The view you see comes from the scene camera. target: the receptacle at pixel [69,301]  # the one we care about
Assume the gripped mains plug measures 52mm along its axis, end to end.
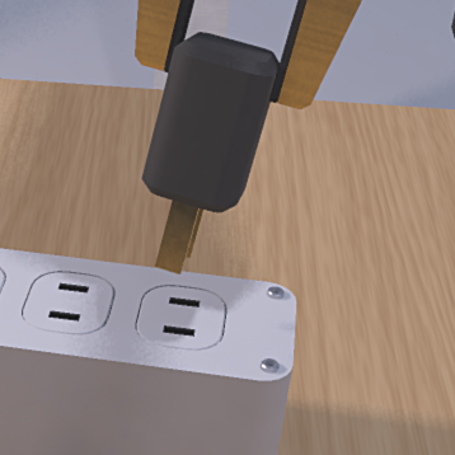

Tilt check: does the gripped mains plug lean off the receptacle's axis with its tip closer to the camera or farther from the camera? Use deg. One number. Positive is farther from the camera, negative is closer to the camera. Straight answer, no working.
-12
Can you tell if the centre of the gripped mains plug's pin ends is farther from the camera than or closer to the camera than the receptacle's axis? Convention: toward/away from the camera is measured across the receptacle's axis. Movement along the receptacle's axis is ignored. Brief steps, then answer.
Tip at (173, 262), receptacle at (69, 301)
Gap along the axis ≈ 19.8 mm
Pushed straight in, it lands at (166, 329)
Its miss has a component of 21.6 px closer to the camera
Scale that way ≈ 2.31 px/mm
Offset = 21.6 / 2.31 = 9.4 mm
Final answer: closer
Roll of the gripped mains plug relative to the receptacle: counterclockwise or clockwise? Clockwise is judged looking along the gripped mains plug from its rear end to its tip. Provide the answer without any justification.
clockwise
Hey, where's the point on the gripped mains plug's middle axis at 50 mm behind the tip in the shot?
(228, 56)
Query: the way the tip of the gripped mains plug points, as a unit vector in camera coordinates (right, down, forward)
[-0.22, 0.89, 0.41]
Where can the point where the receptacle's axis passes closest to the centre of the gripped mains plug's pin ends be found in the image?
(71, 235)
